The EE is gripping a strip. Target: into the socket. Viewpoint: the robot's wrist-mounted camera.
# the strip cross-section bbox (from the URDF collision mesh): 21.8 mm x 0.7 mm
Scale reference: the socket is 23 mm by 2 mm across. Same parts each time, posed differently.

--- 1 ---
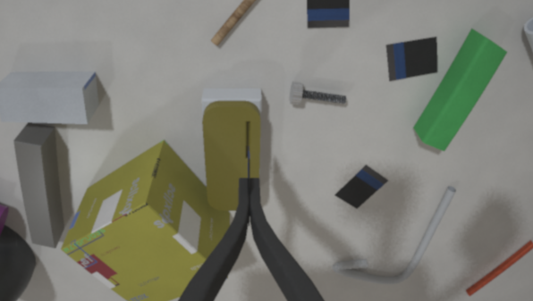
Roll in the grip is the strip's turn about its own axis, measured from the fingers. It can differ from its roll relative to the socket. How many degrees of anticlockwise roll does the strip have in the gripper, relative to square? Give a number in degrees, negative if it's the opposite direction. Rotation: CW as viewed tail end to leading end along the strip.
0

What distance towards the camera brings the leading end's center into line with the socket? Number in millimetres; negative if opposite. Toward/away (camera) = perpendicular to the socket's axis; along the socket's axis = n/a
0.0

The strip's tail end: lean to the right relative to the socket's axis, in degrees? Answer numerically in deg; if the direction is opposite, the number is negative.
0

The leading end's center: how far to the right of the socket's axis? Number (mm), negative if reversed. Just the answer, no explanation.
0.0
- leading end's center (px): [248, 165]
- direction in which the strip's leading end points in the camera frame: [0.00, -0.59, 0.81]
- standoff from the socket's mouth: 21.7 mm

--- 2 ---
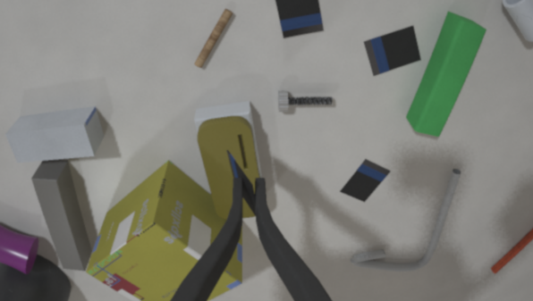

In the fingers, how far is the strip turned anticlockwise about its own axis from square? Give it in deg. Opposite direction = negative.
11

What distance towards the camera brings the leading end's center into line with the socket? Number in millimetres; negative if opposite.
-10.5

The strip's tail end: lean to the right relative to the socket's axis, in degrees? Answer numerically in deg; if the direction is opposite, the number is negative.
21

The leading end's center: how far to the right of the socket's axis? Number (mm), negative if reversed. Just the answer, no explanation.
-5.6
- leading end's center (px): [231, 168]
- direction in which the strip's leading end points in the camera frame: [-0.36, -0.50, 0.79]
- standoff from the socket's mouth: 29.2 mm

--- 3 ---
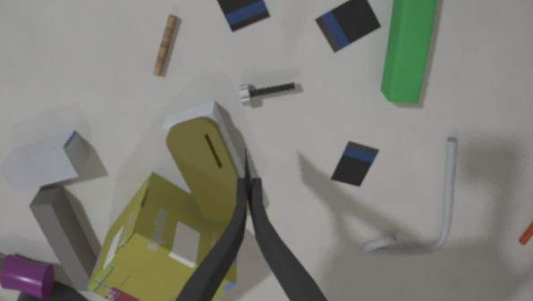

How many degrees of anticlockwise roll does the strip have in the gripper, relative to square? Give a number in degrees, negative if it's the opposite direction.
10

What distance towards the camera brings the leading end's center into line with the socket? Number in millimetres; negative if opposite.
-10.2

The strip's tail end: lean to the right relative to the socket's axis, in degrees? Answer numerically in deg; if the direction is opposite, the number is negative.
-1

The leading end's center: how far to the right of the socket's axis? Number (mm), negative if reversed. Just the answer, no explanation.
19.0
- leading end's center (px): [250, 167]
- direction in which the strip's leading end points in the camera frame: [0.03, -0.52, 0.85]
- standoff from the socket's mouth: 28.2 mm

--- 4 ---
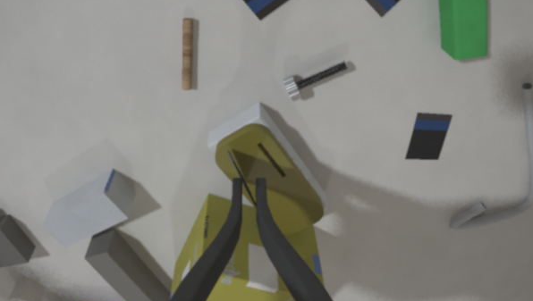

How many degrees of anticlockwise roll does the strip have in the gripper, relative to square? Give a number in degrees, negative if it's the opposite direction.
23

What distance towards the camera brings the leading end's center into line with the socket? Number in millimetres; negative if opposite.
1.7

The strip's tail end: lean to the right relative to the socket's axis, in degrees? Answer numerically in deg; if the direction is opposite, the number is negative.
16

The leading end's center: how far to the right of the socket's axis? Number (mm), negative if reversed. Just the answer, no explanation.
-16.8
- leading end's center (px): [237, 167]
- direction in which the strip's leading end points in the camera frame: [-0.27, -0.54, 0.80]
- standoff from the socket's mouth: 1.7 mm

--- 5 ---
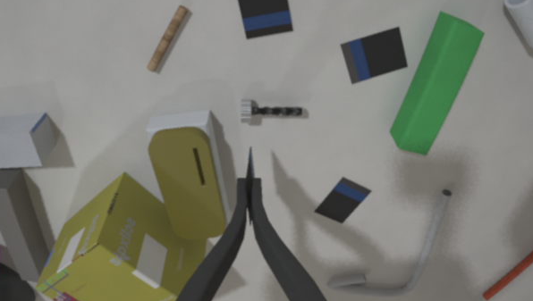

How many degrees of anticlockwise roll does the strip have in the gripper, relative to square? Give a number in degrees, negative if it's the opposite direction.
6

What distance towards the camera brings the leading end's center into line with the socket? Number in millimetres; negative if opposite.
-5.7

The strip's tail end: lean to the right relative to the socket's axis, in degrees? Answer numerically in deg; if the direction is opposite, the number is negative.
-4

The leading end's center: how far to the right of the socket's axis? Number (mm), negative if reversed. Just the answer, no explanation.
25.7
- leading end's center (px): [253, 166]
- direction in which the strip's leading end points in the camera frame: [0.09, -0.57, 0.82]
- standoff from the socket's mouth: 2.3 mm

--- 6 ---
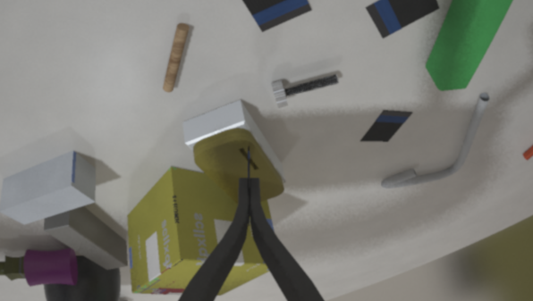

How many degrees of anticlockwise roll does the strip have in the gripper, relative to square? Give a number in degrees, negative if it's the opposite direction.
0

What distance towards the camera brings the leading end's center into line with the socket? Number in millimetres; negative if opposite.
-2.5

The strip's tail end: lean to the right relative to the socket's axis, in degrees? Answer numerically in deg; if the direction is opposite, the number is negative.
-6

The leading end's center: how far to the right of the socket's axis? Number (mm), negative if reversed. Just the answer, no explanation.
-0.9
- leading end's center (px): [248, 165]
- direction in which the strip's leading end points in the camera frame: [0.00, -0.59, 0.81]
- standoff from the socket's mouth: 4.4 mm

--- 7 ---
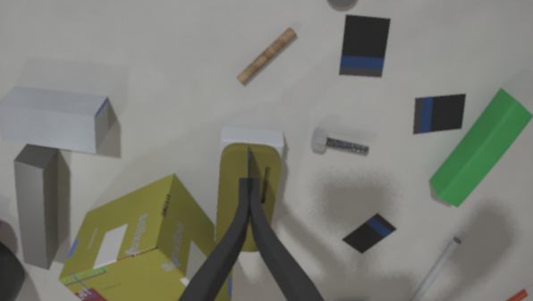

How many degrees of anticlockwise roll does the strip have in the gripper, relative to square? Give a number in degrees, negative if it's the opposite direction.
0

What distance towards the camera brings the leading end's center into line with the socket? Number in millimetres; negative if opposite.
-13.6

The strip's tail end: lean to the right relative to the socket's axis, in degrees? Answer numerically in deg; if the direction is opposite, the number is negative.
1

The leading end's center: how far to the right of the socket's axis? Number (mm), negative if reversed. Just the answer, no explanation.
-8.0
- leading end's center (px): [248, 165]
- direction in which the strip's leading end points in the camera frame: [0.00, -0.59, 0.81]
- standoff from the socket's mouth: 1.0 mm

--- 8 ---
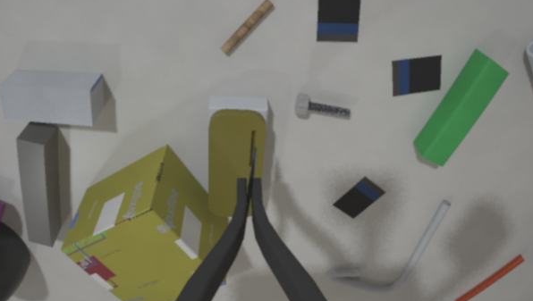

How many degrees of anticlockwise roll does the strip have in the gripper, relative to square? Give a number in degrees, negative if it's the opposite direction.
-3

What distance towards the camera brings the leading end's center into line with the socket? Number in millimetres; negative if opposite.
-4.9

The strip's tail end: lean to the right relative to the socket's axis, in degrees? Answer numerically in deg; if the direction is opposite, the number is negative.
-8

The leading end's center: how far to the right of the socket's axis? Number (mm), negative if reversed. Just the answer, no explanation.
0.7
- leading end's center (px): [254, 165]
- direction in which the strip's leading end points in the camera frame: [0.13, -0.58, 0.81]
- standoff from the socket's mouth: 21.2 mm
